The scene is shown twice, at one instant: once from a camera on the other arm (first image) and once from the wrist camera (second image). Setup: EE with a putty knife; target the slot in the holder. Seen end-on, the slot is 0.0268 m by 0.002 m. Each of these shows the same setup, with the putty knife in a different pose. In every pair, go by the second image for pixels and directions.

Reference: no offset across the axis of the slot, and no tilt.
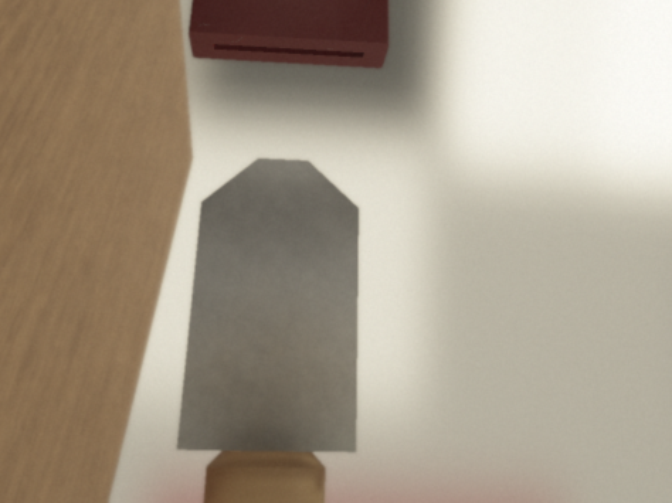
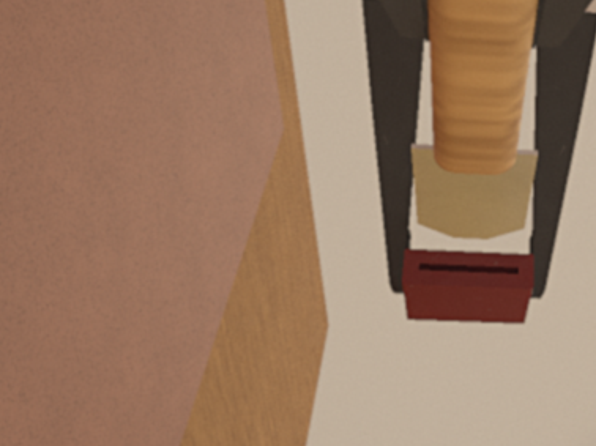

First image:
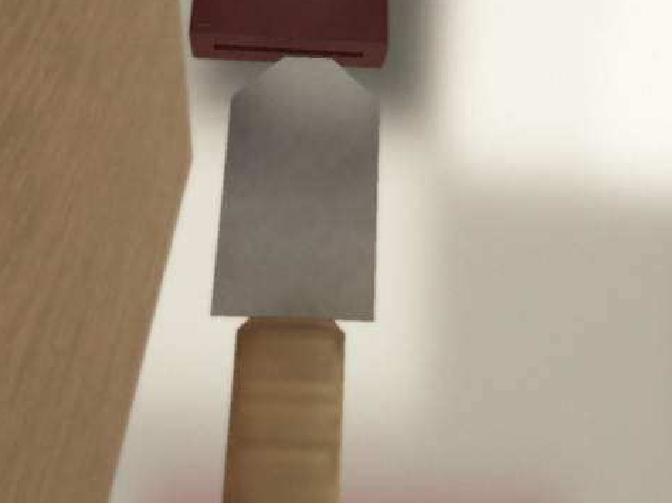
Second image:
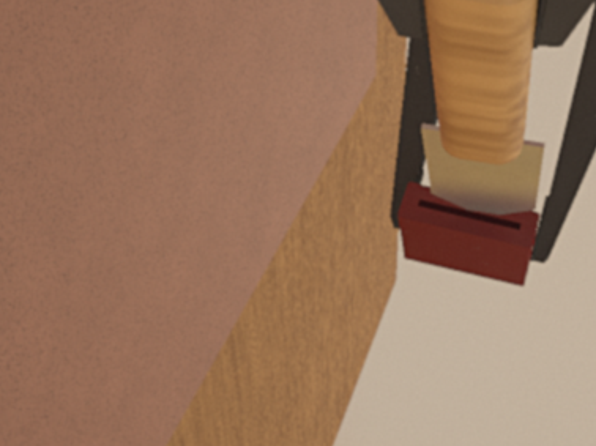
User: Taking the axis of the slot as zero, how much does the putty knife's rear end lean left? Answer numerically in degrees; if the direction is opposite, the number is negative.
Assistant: 2

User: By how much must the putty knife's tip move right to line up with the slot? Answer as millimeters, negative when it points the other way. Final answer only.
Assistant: -3.6

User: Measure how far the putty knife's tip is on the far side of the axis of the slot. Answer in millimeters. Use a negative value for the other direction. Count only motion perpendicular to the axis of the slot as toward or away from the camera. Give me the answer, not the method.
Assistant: 0.4
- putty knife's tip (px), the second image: (483, 211)
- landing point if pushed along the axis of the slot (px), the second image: (483, 213)

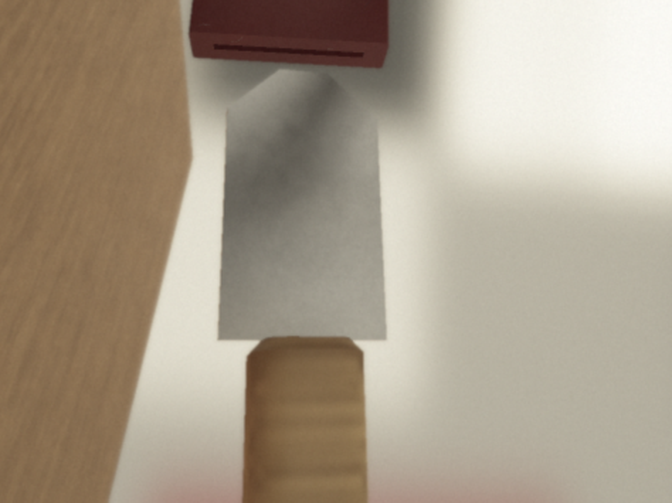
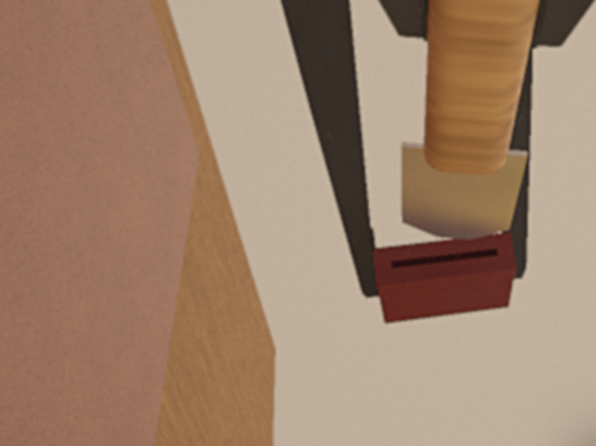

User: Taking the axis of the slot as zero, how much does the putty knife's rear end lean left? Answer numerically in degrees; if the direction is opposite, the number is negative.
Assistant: -3

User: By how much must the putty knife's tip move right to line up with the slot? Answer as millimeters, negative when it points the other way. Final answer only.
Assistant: -2.3

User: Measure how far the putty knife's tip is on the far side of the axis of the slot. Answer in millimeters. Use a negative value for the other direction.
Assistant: 3.3
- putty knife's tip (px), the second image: (454, 237)
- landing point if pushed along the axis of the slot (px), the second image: (454, 246)

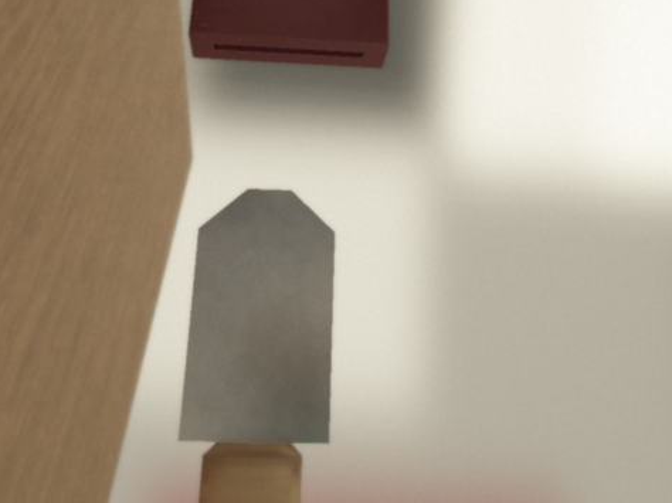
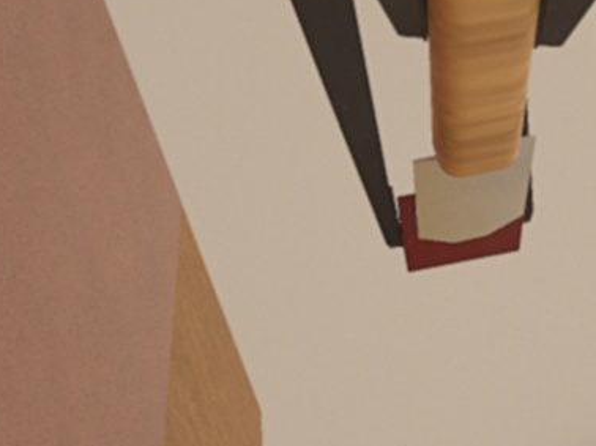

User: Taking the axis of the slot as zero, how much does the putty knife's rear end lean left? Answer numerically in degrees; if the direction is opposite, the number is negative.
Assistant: -1

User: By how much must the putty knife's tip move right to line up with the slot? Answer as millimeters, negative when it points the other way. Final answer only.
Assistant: -2.5

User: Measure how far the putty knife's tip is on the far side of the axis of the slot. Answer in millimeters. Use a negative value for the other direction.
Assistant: -21.5
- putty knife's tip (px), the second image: (470, 237)
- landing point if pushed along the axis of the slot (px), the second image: (469, 270)

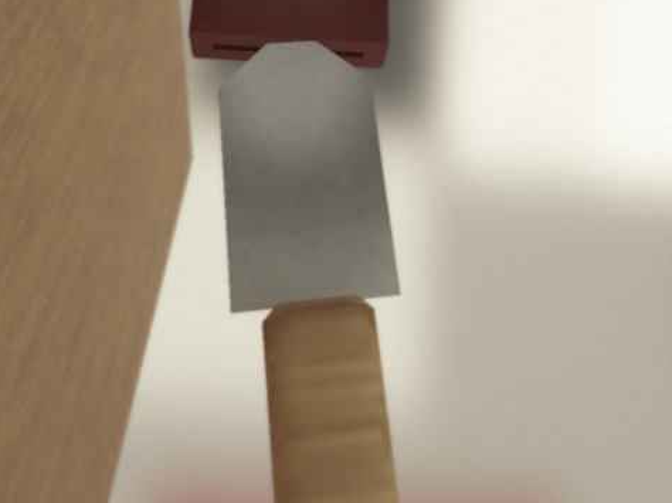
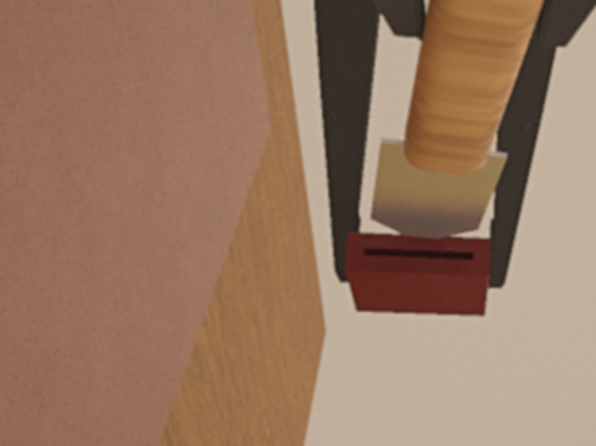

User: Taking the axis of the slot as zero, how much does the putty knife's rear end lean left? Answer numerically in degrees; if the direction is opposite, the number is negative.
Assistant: -8

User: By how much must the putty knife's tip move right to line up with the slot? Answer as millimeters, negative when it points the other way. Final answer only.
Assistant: -0.9

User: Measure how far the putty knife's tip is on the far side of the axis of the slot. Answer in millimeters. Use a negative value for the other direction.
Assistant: 4.4
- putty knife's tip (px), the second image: (421, 236)
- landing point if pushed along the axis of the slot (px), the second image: (421, 237)
